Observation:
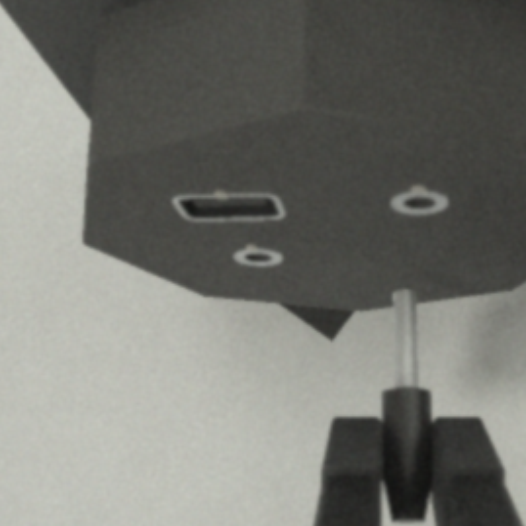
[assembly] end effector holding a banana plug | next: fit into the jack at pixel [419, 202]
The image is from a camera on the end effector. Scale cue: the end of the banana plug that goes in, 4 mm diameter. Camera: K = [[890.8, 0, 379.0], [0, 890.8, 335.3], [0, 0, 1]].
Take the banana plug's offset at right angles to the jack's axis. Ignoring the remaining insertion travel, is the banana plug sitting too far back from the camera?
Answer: Yes.
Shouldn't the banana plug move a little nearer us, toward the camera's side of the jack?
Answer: Yes
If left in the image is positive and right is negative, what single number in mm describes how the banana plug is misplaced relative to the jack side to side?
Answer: +2 mm
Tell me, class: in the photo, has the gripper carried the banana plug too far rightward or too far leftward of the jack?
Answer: It has carried it too far leftward.
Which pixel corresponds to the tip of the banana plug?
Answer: (405, 290)
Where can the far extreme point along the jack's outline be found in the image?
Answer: (419, 209)
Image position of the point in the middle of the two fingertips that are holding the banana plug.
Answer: (406, 462)
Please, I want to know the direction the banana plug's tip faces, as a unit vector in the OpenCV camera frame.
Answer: [-0.01, -0.96, 0.28]
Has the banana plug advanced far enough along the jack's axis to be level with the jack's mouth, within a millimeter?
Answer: no
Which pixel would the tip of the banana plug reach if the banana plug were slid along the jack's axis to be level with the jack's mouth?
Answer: (404, 263)
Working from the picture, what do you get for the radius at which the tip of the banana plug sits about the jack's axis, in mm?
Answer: 27
